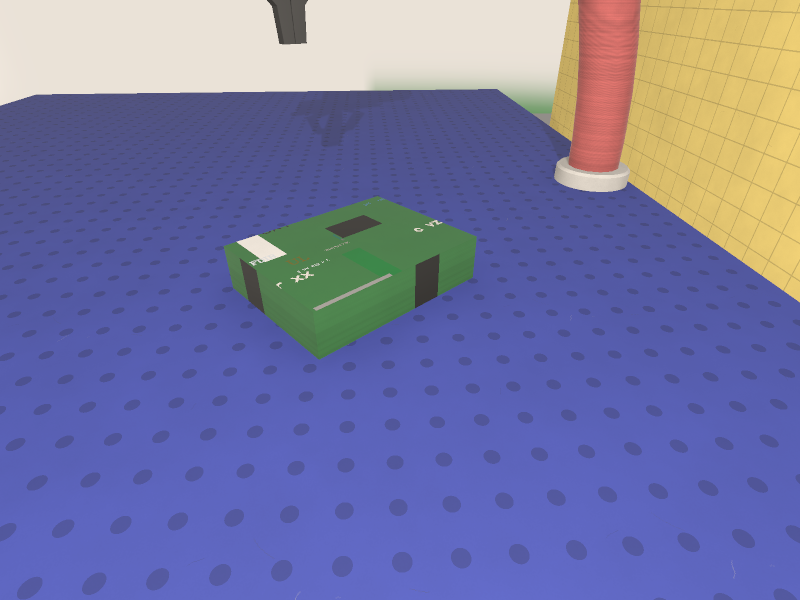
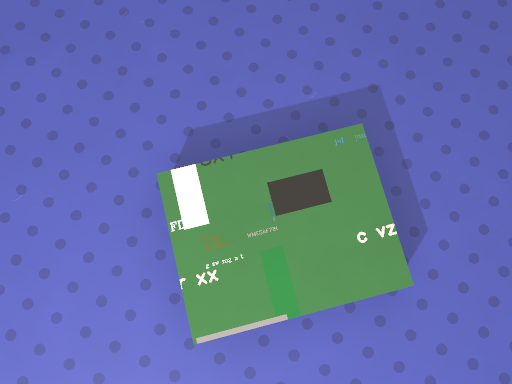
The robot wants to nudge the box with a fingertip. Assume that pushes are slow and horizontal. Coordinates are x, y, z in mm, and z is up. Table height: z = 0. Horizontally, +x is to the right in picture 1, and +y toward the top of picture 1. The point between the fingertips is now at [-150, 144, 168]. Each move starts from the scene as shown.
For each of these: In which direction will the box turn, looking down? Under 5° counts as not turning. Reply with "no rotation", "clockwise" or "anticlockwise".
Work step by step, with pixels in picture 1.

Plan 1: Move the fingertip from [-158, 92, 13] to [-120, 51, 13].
Center of mass: [353, 262]
Path: [294, 235] to [330, 256]
Looking along the push, its line passes 1 mm right of the center of mass.
That leaves almost no lever to turn it.
Answer: no rotation

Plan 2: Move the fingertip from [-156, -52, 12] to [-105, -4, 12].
Center of mass: [353, 262]
Path: [258, 328] to [340, 291]
Looking along the push, its line passes 18 mm right of the center of mass.
Pushing on the right turns it counterclockwise.
Answer: anticlockwise

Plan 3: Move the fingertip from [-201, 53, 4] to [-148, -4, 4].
Center of mass: [353, 262]
Path: [239, 264] to [286, 299]
Looking along the push, its line passes 60 mm right of the center of mass.
Pushing on the right turns it counterclockwise.
Answer: anticlockwise

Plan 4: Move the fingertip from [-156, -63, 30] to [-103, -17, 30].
Center of mass: [353, 262]
Path: [250, 316] to [339, 280]
Looking along the push, its line passes 30 mm right of the center of mass.
Pushing on the right turns it counterclockwise.
Answer: anticlockwise

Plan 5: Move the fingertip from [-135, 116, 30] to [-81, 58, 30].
Center of mass: [353, 262]
Path: [321, 209] to [373, 235]
Looking along the push, its line passes 31 mm left of the center of mass.
Pushing on the left turns it clockwise.
Answer: clockwise

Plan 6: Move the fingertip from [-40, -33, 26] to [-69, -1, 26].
Center of mass: [353, 262]
Path: [426, 296] to [386, 273]
The line of the push goes through the center of mass.
That leaves almost no lever to turn it.
Answer: no rotation

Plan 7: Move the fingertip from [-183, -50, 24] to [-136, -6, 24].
Center of mass: [353, 262]
Path: [215, 312] to [297, 279]
Looking along the push, its line passes 1 mm left of the center of mass.
That leaves almost no lever to turn it.
Answer: no rotation

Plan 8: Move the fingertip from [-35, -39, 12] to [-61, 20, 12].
Center of mass: [353, 262]
Path: [433, 317] to [397, 275]
Looking along the push, its line passes 29 mm right of the center of mass.
Pushing on the right turns it counterclockwise.
Answer: anticlockwise
